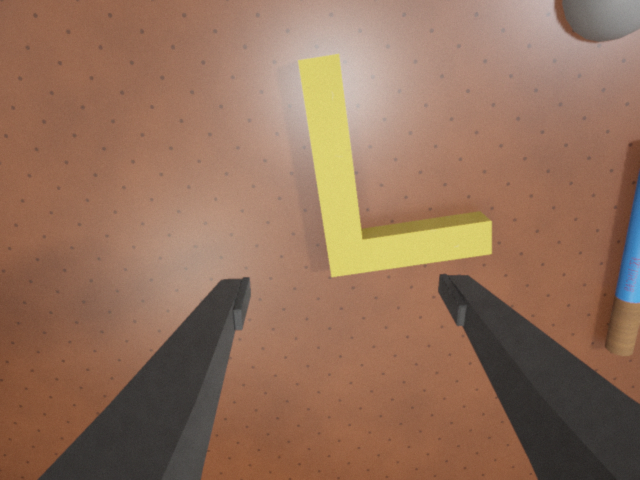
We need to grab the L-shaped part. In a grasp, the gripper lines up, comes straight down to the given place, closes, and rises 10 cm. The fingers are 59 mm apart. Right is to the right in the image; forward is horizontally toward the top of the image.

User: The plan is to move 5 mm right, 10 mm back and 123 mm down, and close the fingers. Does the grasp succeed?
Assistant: Yes

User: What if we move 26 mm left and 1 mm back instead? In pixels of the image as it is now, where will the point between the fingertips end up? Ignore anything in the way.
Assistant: [261, 286]

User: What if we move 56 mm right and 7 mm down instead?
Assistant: [511, 272]

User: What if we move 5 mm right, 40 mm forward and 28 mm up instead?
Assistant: [379, 182]

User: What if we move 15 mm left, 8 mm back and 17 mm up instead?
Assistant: [296, 336]

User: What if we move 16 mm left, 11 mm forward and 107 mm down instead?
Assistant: [299, 172]

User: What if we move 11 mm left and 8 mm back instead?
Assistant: [308, 307]

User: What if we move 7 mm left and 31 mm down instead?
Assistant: [320, 246]

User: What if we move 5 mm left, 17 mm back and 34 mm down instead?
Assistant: [324, 283]
